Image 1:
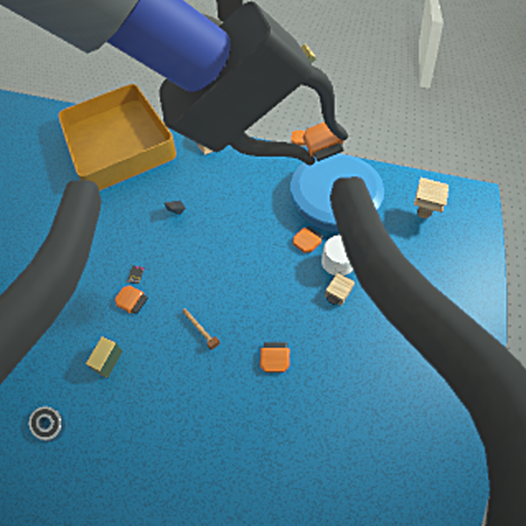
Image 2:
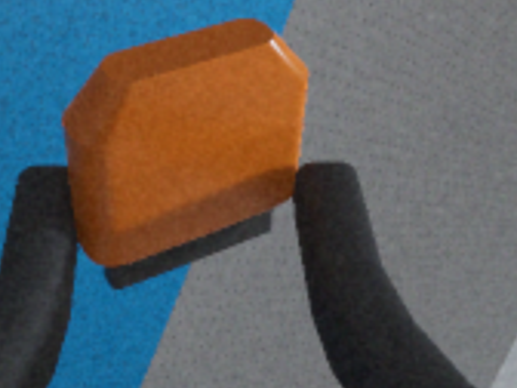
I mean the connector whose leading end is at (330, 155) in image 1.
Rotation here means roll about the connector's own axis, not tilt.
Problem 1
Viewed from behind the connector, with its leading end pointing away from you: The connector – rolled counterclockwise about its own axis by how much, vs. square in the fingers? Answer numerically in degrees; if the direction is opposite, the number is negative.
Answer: 26.4
